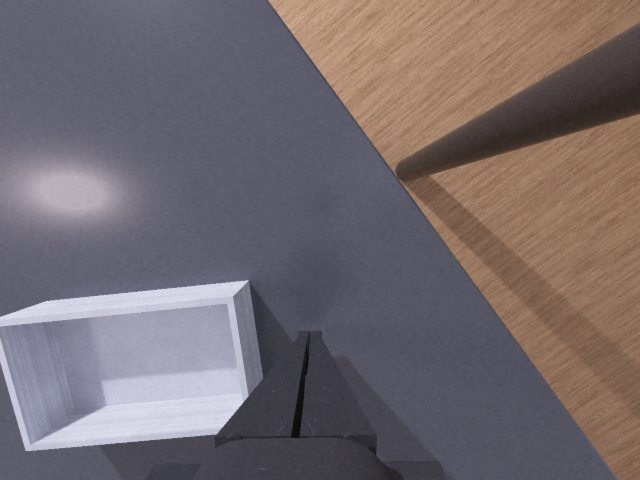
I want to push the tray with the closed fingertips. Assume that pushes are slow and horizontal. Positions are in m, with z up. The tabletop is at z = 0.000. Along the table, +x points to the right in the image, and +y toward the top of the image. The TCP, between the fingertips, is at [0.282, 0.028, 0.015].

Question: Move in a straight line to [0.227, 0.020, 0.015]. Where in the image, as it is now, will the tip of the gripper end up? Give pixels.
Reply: [229, 347]

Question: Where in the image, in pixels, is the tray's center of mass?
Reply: [148, 356]

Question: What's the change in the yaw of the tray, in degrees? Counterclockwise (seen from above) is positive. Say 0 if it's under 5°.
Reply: 0

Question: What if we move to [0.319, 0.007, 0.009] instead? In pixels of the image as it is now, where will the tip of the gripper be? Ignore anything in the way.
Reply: [364, 361]

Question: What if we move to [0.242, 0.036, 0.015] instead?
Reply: [250, 324]

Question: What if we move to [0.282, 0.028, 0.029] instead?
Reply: [309, 347]

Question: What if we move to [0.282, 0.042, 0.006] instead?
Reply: [310, 311]
